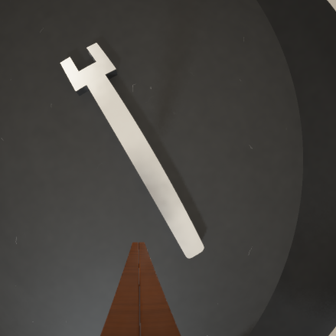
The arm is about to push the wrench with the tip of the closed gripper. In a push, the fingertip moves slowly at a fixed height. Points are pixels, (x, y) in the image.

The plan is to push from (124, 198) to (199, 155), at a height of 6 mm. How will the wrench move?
It slides, and turns counterclockwise by about 30° (seen from above).
